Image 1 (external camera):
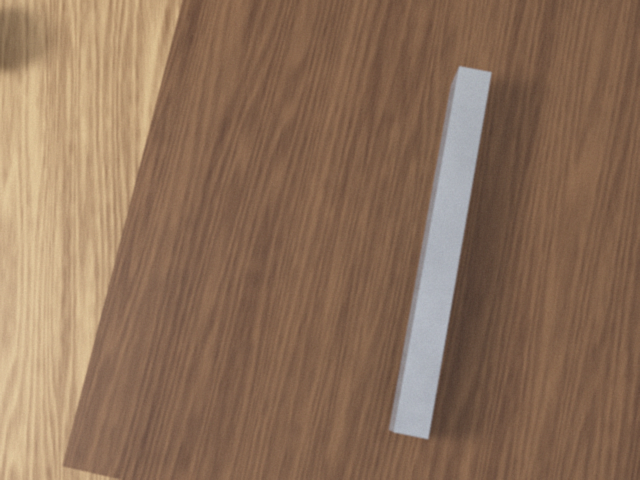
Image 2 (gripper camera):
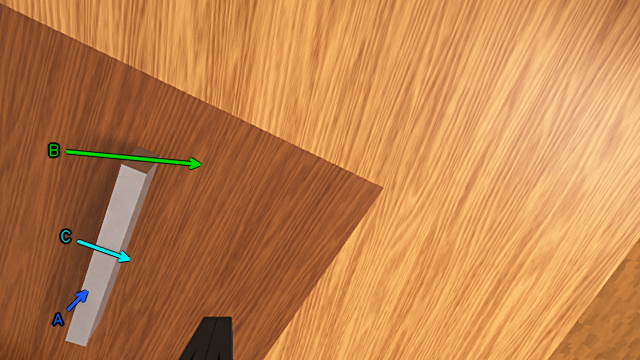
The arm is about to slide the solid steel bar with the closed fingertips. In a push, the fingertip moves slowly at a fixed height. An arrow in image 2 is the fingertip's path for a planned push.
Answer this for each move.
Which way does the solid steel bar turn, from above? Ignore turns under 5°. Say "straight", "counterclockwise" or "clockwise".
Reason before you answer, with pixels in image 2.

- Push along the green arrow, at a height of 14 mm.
Center of mass: (109, 254)
Path: (67, 151) to (198, 164)
Looking along the push, its line passes 92 mm left of the center of mass.
Pushing on the left turns it clockwise.
Answer: clockwise
